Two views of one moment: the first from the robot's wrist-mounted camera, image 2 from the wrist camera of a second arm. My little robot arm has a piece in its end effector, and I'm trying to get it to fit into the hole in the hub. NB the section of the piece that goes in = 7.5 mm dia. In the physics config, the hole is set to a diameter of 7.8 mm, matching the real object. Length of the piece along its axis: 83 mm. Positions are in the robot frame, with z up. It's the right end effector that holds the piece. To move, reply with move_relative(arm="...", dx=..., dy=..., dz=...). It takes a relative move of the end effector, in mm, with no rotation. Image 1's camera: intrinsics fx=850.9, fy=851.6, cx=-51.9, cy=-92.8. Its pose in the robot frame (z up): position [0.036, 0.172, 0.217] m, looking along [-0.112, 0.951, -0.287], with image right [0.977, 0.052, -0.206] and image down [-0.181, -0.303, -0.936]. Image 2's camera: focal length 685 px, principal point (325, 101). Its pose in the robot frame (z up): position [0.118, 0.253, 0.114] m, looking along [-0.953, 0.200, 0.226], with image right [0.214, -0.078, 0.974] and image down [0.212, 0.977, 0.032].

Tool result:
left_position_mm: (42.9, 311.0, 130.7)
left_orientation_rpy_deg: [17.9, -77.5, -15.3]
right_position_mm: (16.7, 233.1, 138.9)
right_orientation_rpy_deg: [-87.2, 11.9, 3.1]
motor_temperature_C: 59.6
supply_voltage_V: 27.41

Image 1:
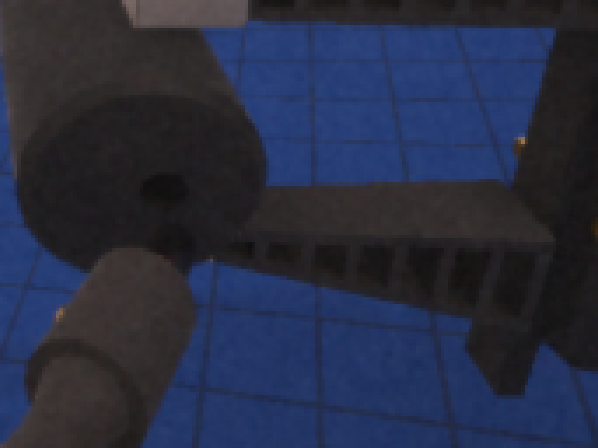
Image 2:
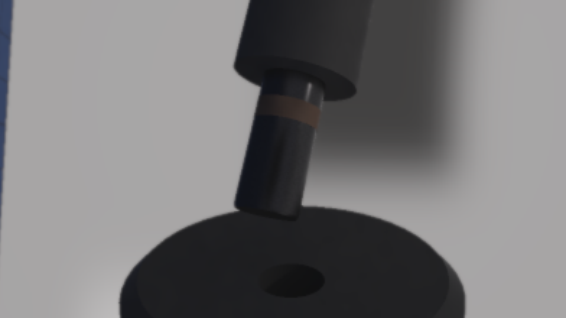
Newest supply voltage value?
27.41 V
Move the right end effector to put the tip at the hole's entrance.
move_relative(arm="right", dx=0.3, dy=8.0, dz=3.5)
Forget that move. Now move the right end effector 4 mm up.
move_relative(arm="right", dx=0.0, dy=0.0, dz=4.0)
